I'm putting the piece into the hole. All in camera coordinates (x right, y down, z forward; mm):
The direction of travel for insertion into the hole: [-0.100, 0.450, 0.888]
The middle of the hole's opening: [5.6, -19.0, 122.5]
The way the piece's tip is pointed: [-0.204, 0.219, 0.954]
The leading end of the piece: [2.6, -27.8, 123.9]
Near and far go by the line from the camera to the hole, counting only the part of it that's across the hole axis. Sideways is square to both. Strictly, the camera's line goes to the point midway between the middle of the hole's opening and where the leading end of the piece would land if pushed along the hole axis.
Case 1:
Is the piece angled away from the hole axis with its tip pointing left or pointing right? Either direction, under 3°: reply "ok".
left
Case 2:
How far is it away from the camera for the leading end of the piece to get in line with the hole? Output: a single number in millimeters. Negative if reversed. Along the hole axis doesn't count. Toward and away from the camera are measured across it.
-8
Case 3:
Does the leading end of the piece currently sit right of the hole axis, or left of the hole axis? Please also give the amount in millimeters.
left, 5 mm
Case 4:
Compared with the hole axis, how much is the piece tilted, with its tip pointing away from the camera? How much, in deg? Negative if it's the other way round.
12
